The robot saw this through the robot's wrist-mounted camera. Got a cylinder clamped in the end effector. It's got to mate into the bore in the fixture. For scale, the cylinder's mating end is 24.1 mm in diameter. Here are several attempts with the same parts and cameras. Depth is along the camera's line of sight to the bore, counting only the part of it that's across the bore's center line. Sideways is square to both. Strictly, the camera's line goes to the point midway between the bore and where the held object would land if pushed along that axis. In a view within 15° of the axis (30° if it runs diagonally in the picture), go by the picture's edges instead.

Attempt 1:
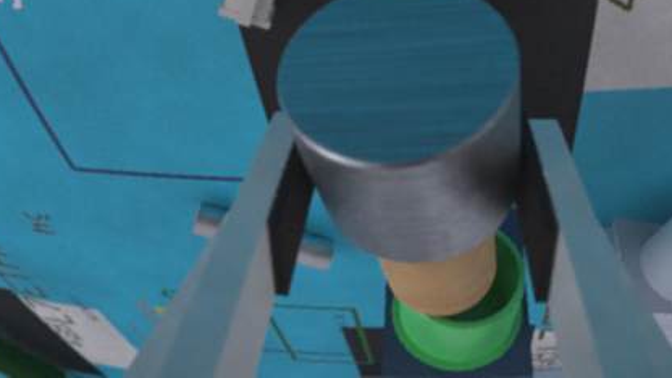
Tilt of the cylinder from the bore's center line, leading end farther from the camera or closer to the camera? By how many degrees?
farther, 4°
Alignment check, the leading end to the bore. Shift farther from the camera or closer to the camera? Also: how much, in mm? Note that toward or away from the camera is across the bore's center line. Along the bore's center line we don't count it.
farther, 1 mm
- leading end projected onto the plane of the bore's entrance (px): (441, 272)

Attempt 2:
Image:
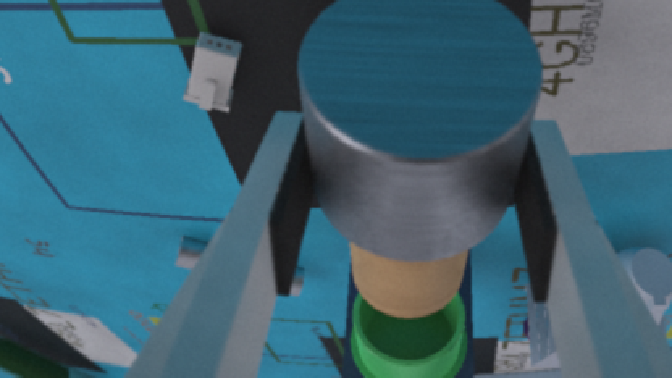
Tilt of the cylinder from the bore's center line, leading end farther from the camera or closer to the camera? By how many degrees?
0°
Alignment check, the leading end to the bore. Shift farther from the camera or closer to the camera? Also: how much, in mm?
0 mm
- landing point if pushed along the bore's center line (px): (407, 313)

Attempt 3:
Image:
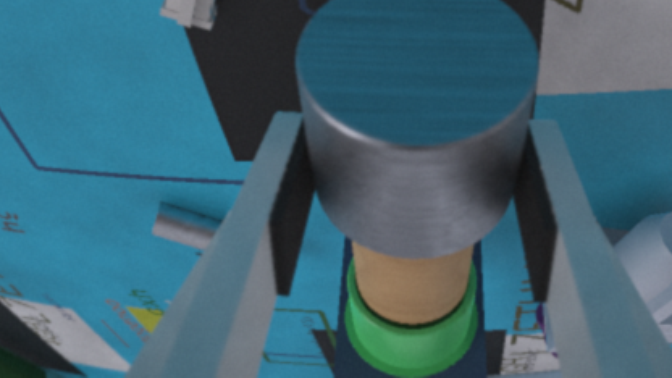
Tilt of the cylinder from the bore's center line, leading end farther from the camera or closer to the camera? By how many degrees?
0°
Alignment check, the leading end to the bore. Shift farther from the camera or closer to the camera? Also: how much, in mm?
0 mm
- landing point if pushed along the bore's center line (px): (412, 277)

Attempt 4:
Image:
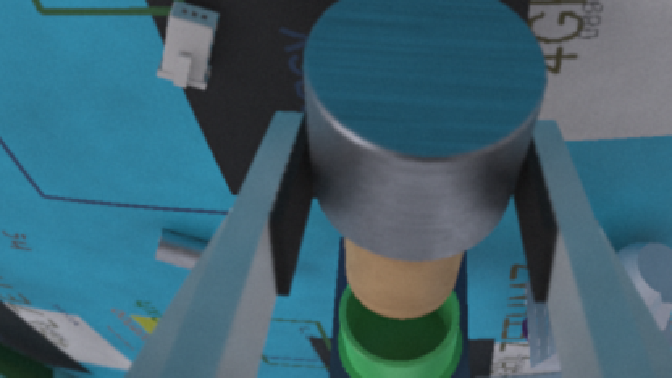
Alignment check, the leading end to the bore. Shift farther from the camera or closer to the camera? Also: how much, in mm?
closer, 4 mm
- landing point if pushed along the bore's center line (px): (401, 296)

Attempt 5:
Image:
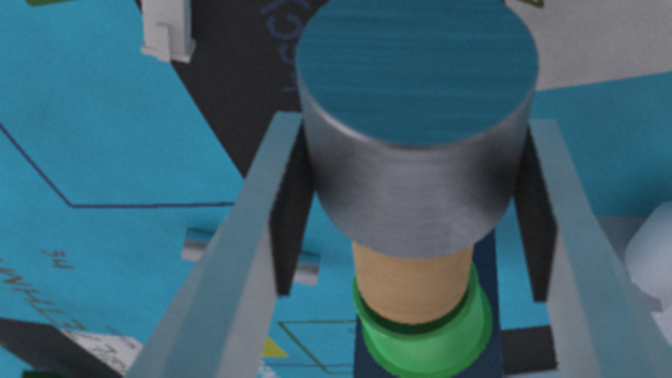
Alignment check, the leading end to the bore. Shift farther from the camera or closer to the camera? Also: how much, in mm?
0 mm
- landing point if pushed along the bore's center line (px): (414, 283)

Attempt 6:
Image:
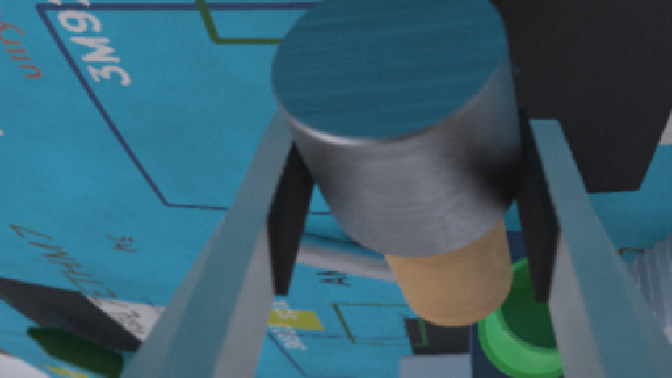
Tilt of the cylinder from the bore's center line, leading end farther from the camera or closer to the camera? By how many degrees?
closer, 2°
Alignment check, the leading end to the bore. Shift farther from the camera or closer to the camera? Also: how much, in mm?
farther, 12 mm
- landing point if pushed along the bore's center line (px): (451, 315)

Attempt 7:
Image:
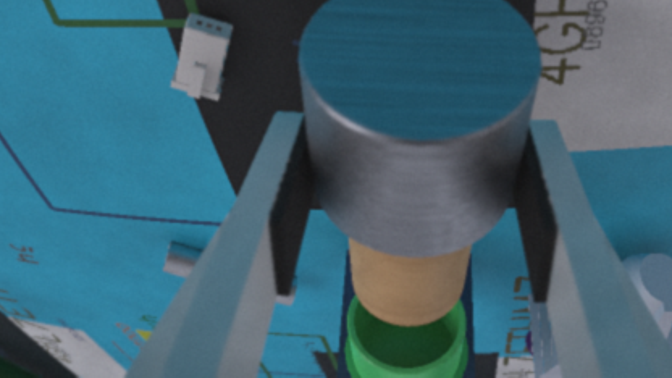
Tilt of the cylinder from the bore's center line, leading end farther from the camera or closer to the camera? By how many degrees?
closer, 1°
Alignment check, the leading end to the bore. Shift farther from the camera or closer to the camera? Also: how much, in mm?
closer, 2 mm
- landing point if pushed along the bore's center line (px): (407, 312)

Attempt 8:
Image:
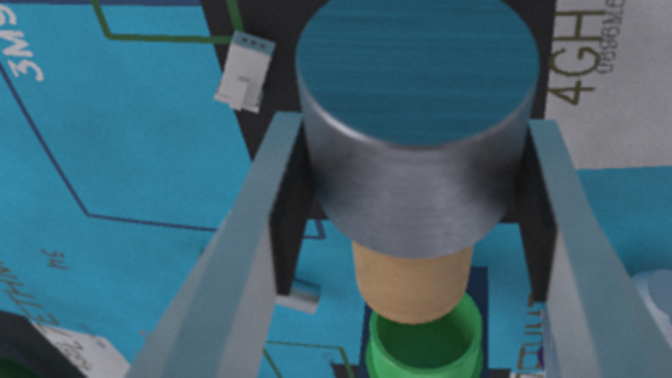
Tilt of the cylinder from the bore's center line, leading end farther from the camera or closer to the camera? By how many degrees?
farther, 3°
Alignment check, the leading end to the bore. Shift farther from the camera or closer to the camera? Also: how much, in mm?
farther, 2 mm
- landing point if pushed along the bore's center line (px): (411, 329)
